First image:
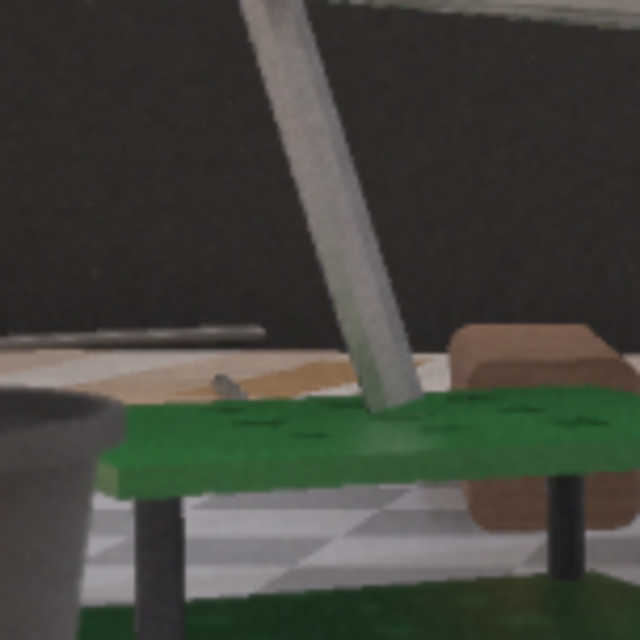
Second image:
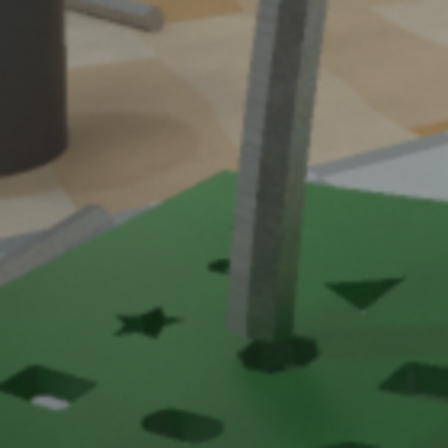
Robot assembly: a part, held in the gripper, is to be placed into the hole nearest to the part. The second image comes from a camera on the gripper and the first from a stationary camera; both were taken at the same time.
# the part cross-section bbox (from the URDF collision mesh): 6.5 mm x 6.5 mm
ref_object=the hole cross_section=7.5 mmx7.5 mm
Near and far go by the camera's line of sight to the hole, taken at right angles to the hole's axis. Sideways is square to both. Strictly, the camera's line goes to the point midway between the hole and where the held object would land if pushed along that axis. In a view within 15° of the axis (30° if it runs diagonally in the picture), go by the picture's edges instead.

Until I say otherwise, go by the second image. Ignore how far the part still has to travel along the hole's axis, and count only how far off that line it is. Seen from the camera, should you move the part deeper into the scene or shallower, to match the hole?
Shallower
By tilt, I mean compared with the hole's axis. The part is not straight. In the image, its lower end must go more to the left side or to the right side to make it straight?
right
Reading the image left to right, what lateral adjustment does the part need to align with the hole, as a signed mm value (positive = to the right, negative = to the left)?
+1 mm
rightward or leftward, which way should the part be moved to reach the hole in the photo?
rightward
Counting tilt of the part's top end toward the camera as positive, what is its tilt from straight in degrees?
-6°
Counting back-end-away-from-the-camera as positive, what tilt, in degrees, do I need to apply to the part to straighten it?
-6 degrees
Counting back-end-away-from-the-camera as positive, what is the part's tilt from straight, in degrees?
6 degrees
